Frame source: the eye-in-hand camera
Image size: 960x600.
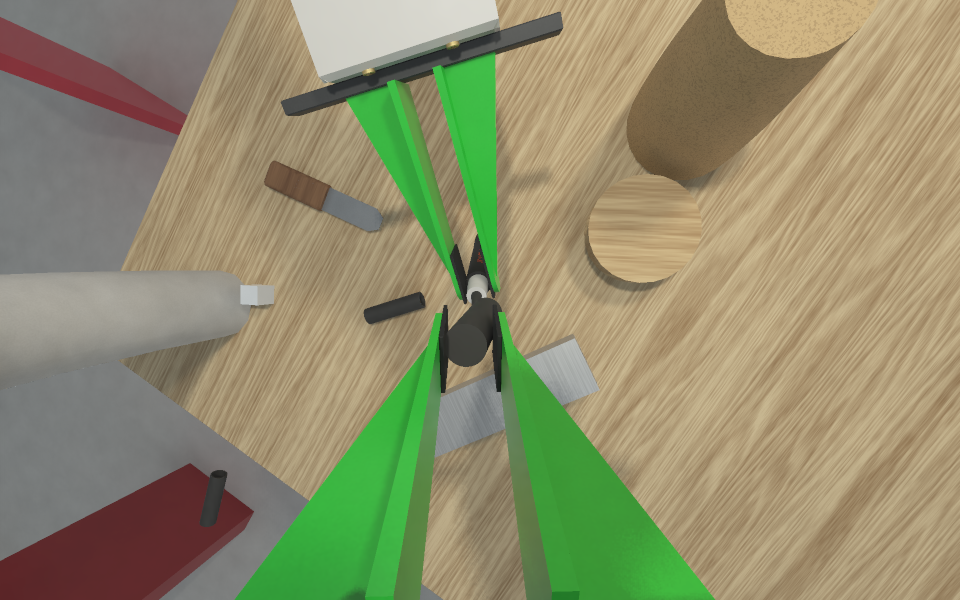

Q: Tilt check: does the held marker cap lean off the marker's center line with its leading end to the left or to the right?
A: Right

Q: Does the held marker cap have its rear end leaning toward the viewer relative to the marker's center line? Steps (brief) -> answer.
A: Leading end at (486, 313)
30 mm back along its center line: (475, 330)
If it were straight, that would be at (482, 351)
The difference has a component of 18.0 px toward the viewer
At about 2.43 px/mm, that's 18.0 / 2.43 = 7.4 mm
Its rear end leans asin(7.4 / 30) = 14° that way, so its leading end points away from the viewer
Final answer: Yes

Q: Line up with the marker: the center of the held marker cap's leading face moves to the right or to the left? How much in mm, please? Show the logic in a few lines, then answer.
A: Leading end at (486, 313), marker at (475, 304)
Gap along the axis ≈ 7.9 mm
Pushed straight on, it lands at (487, 305)
Its miss has a component of 12.0 px to the right
Scale that way ≈ 2.26 px/mm
Offset = 12.0 / 2.26 = 5.3 mm
Final answer: Left, 5.3 mm

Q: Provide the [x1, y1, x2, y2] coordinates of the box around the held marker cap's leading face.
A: [470, 297, 502, 329]

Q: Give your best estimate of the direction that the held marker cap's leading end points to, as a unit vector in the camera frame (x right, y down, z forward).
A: [0.15, -0.17, 0.97]

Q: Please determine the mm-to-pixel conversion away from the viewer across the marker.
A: 2.0
